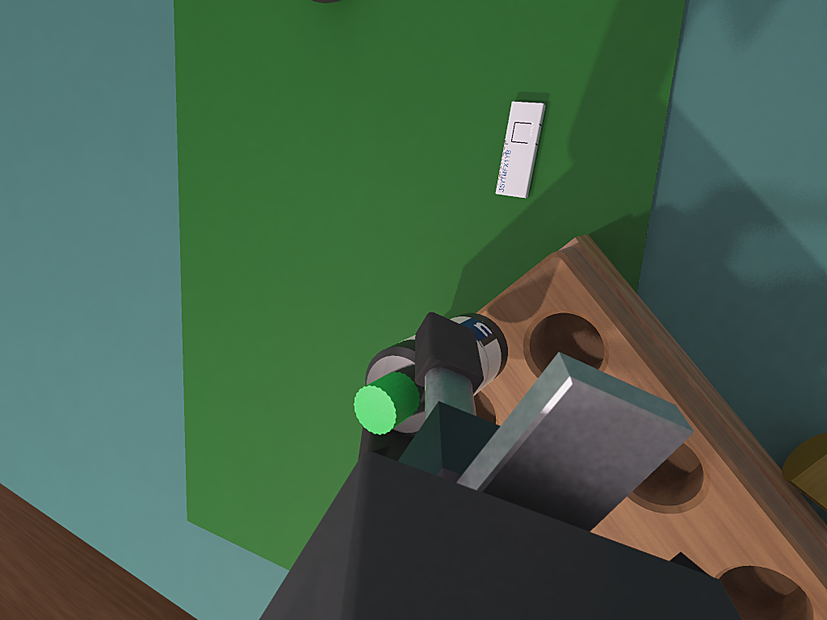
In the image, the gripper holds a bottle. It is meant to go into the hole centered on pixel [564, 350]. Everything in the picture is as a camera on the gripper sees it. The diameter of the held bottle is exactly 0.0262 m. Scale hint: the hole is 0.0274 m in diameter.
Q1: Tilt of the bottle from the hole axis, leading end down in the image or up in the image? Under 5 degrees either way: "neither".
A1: neither
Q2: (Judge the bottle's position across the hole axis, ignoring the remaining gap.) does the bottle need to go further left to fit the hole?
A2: no
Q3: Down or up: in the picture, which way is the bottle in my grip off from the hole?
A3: up
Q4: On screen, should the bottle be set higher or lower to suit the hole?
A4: lower
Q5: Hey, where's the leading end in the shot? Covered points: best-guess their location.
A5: (475, 346)
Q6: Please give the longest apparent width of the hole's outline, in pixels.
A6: 77 px
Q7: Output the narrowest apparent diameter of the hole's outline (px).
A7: 69 px
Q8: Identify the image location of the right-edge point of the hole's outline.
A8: (603, 355)
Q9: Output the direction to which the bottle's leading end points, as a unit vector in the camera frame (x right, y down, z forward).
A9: [0.50, -0.19, 0.84]
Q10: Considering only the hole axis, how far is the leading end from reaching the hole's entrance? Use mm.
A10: 17.4 mm
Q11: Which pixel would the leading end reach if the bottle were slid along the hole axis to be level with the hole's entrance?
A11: (492, 335)
